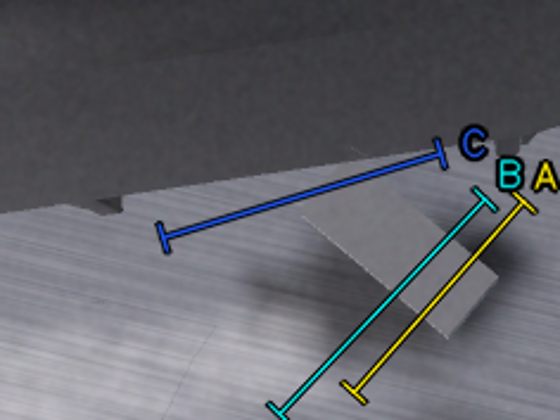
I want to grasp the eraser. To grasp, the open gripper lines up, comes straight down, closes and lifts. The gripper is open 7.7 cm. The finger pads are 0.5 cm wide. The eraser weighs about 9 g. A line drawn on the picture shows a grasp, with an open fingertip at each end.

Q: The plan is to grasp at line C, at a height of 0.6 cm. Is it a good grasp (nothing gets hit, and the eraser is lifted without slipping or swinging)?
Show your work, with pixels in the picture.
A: Open fingertips: (163, 237) and (440, 153)
Way in: clear.
The fingers overlap it by 0.5 cm from their tips.
They meet a corner or a slope.
That's too steep for friction to hold.
Answer: No
